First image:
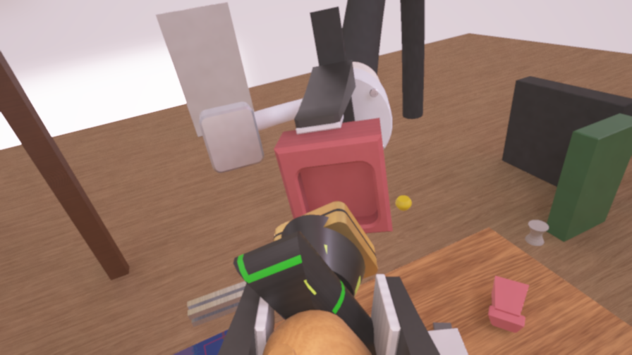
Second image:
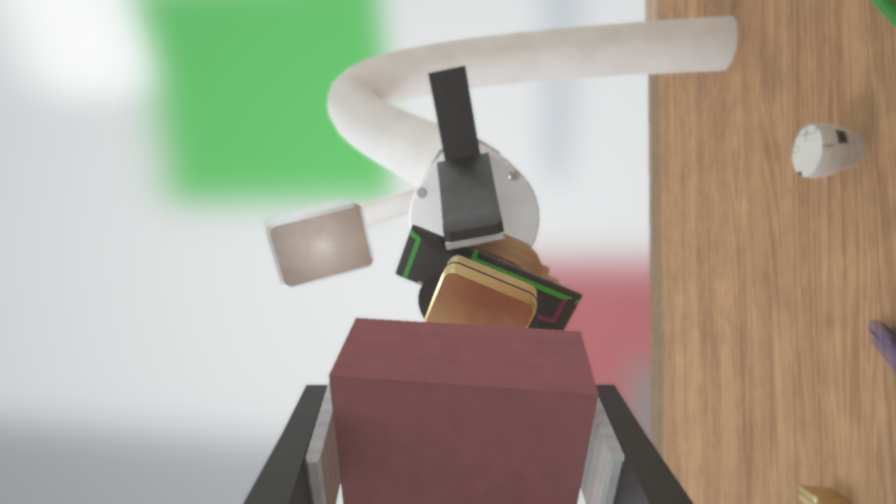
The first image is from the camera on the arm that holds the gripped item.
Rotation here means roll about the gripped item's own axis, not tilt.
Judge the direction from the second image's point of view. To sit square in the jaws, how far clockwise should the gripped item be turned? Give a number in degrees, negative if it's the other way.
-32
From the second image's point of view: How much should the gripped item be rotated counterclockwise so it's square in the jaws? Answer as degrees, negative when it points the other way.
+32
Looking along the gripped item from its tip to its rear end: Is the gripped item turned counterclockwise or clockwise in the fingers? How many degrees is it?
32° clockwise
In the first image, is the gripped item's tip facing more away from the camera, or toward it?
away
